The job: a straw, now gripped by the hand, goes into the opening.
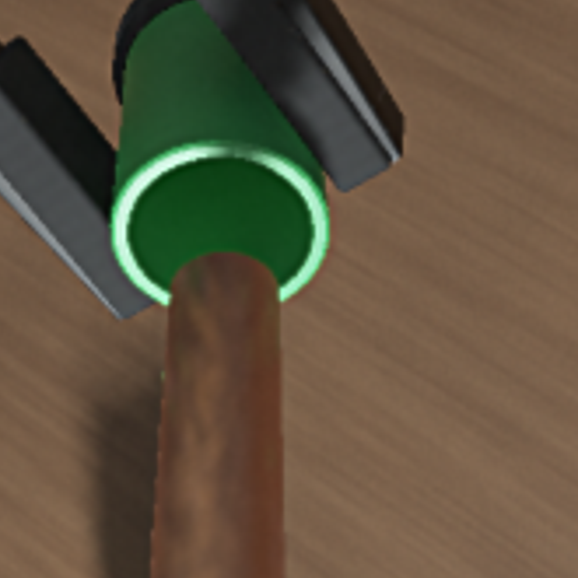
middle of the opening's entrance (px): [220, 234]
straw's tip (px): [224, 297]
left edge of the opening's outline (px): [126, 235]
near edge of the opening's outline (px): [219, 155]
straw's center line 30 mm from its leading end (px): [218, 534]
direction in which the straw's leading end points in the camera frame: [0.02, -0.76, 0.65]
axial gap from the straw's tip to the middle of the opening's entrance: 16.9 mm
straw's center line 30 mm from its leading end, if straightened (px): [226, 543]
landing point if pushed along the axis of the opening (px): [223, 190]
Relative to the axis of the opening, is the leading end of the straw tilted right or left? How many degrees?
right, 1 deg
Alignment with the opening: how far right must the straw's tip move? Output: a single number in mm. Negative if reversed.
-0.3
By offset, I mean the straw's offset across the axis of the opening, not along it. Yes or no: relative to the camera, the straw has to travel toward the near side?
No
